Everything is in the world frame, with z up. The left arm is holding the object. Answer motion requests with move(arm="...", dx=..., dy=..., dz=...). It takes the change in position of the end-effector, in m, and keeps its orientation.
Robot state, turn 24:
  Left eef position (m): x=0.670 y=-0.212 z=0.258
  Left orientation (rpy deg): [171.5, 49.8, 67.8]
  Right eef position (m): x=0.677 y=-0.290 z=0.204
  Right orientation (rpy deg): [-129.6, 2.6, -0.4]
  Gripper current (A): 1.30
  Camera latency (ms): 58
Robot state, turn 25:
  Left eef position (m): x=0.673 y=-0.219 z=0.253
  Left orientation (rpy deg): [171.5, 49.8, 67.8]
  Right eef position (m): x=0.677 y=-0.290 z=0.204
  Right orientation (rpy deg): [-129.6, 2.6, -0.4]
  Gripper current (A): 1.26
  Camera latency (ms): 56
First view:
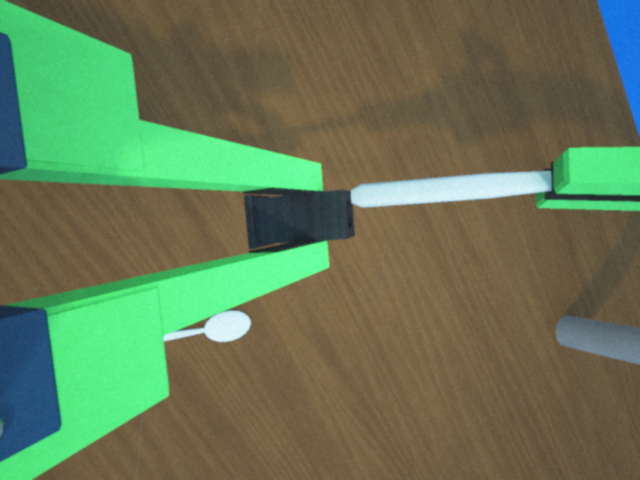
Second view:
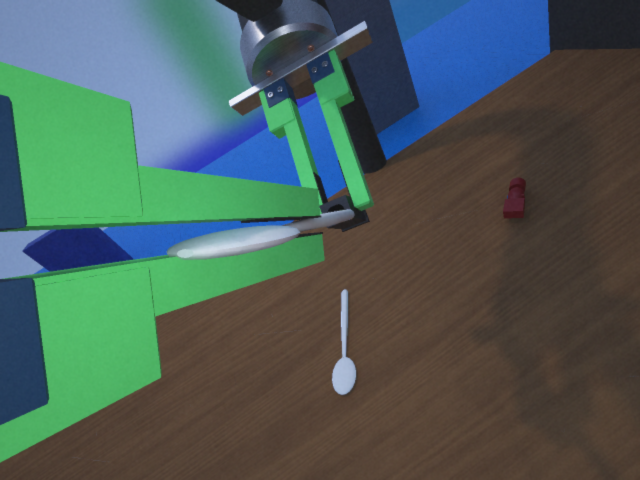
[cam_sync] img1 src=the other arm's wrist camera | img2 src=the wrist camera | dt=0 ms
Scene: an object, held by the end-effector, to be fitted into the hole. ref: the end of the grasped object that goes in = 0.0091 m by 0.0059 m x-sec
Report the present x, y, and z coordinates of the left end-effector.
x=0.673 y=-0.219 z=0.253
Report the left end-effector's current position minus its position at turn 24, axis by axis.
x=0.003 y=-0.007 z=-0.005
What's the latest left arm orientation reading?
[171.5, 49.8, 67.8]
